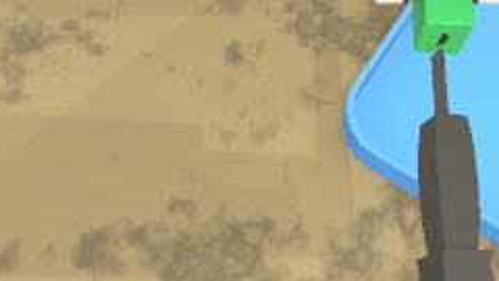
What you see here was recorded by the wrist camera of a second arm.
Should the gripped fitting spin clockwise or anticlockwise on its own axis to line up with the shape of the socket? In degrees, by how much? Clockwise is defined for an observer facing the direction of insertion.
Can't tell exactly from this view: probably between 7° anticlockwise and 44° anticlockwise. A closer look or another angle would help.
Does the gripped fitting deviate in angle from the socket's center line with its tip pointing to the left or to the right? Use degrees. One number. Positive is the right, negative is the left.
-1
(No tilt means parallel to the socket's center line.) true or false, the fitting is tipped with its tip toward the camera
true
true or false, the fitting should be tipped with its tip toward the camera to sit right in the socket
false
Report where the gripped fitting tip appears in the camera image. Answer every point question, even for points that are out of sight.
(437, 52)
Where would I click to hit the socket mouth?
(443, 39)
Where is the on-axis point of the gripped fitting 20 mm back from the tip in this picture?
(445, 149)
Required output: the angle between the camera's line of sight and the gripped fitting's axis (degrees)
69
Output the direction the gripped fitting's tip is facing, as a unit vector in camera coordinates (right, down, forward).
[-0.05, -0.95, 0.31]
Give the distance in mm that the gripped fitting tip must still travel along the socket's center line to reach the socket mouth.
3 mm
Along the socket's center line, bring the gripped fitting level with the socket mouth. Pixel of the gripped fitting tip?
(437, 39)
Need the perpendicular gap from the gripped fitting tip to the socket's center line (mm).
1
